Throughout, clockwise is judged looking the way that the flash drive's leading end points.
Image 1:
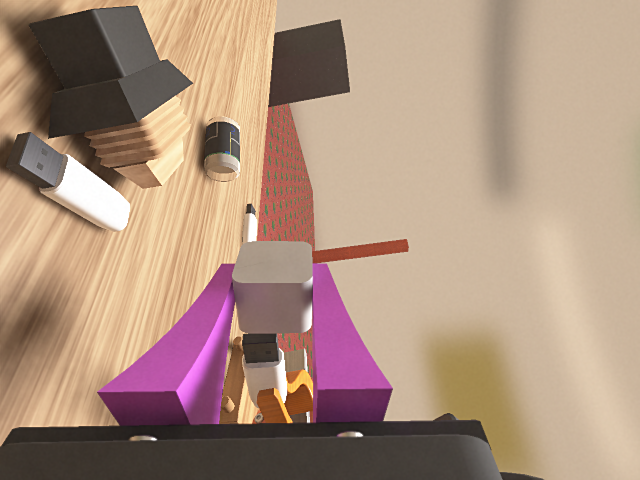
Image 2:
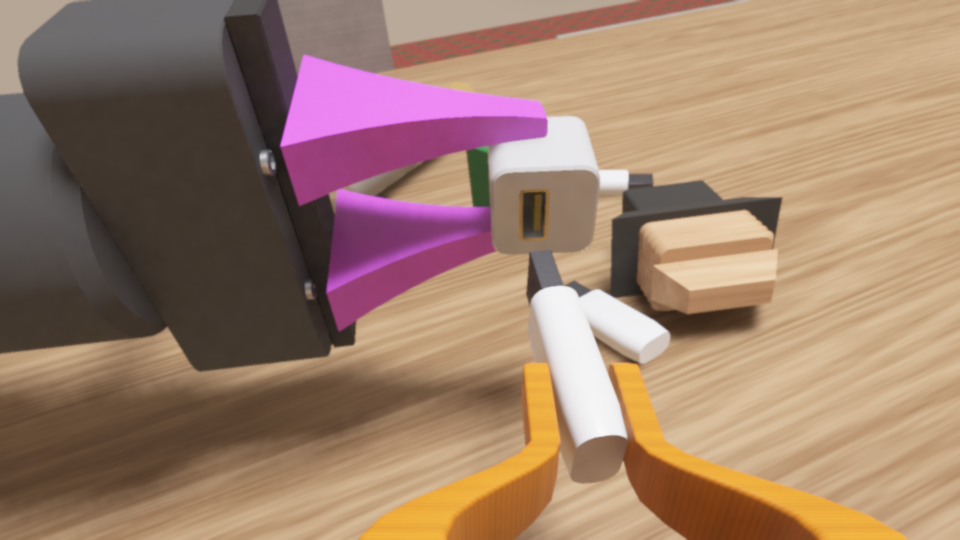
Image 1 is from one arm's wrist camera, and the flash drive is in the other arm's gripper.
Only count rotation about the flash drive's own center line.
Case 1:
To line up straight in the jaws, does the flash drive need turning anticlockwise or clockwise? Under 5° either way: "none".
none
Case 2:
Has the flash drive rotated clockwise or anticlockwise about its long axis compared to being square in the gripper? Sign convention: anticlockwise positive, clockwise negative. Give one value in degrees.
-0.2
